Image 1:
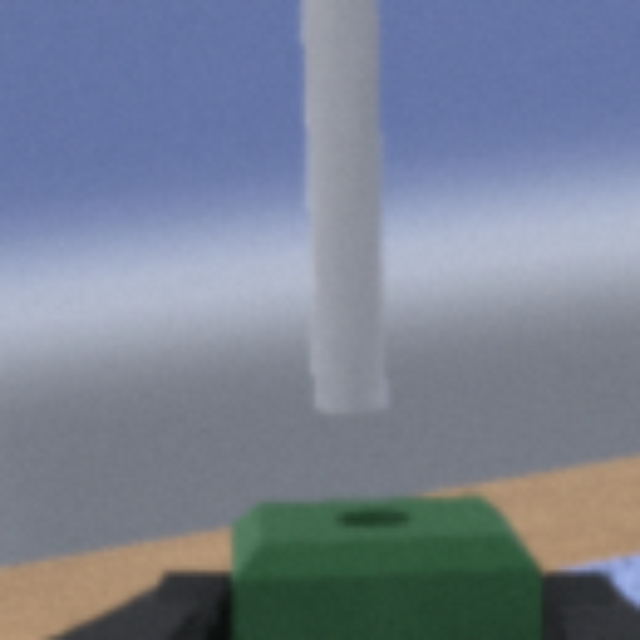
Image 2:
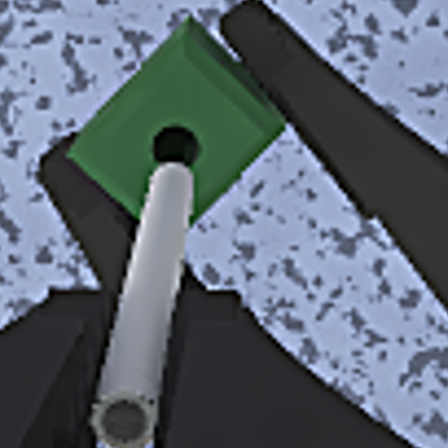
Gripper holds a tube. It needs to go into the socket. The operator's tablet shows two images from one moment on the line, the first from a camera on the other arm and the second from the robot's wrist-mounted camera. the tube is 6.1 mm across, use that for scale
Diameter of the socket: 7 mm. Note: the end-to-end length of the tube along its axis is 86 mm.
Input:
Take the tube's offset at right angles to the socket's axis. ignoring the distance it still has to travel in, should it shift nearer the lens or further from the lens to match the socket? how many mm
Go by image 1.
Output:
further from the lens, 2.0 mm
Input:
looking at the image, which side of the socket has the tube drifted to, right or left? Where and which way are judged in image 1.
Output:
left
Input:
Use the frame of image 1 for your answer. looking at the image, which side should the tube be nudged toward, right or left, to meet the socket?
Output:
right
